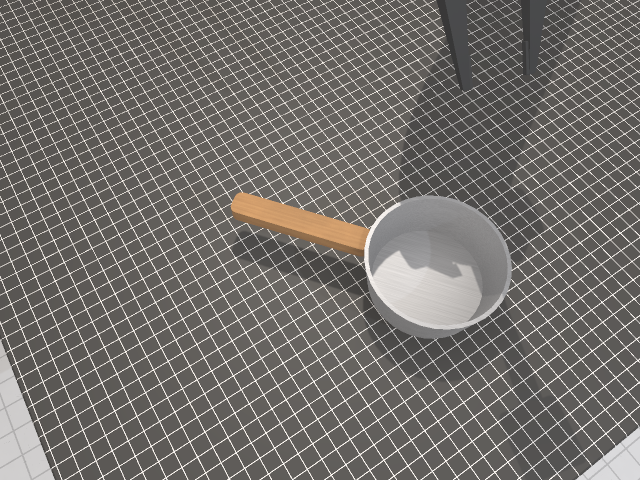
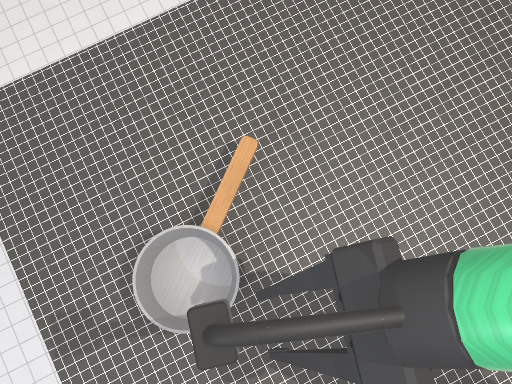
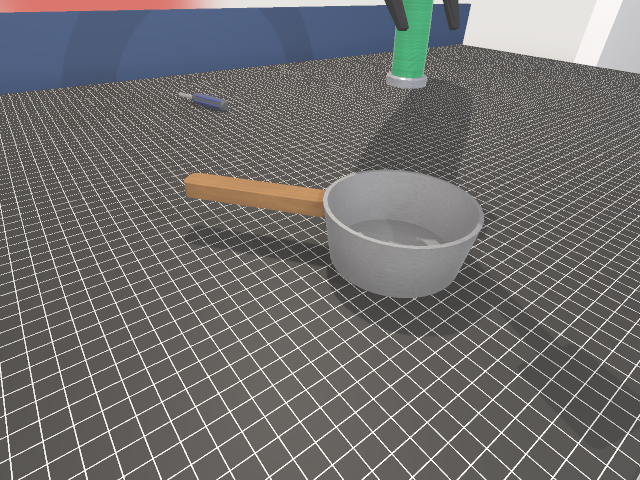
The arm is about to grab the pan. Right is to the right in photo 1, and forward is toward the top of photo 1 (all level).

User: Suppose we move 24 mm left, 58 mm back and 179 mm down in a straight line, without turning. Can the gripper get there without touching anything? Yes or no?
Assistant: No
